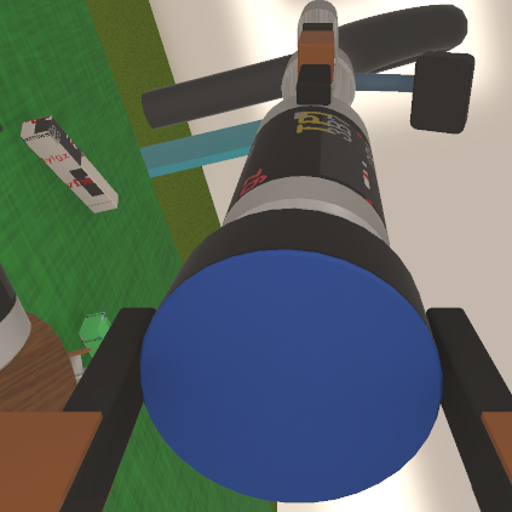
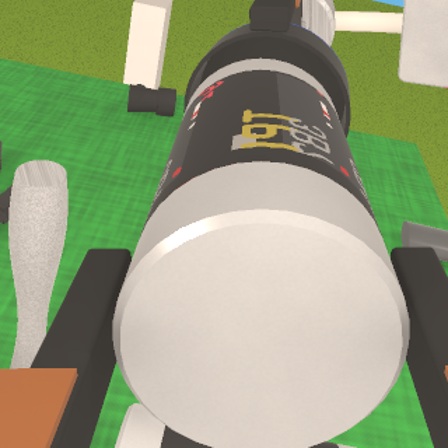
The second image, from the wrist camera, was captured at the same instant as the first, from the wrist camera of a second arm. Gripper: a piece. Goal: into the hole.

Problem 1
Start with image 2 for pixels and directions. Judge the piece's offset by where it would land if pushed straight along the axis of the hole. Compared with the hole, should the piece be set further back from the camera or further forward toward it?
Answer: Further back
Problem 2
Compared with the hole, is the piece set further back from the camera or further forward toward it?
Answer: Further forward
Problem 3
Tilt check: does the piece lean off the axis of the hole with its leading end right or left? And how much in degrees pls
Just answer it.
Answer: 7° left
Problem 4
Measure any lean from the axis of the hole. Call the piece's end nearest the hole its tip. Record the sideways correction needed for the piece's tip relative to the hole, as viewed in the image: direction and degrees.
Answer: Right, 7°
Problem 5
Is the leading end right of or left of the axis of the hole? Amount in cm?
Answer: 0.04 cm right
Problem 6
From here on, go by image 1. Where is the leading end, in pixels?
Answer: x=300, y=284
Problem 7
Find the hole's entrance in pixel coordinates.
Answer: x=294, y=326
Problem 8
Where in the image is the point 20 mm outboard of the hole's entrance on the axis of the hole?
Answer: x=298, y=292
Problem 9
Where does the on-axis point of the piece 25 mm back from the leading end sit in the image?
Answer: x=303, y=245
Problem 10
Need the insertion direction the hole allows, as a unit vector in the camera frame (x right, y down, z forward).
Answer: [-0.07, 0.32, -0.95]
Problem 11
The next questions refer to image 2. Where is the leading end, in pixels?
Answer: x=260, y=132
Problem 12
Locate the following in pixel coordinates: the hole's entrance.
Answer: x=265, y=114
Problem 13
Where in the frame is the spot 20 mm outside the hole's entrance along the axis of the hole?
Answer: x=260, y=130
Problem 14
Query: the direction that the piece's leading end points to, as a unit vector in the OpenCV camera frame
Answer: [-0.01, -0.33, 0.94]
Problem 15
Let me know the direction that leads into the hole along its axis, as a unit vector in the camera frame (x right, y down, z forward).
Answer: [0.11, -0.33, 0.94]
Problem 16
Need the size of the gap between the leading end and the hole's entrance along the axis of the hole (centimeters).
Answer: 2.39
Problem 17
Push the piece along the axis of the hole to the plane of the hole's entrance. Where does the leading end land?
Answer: x=267, y=113
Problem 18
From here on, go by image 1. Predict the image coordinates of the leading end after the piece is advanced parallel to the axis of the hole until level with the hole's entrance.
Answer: x=296, y=324
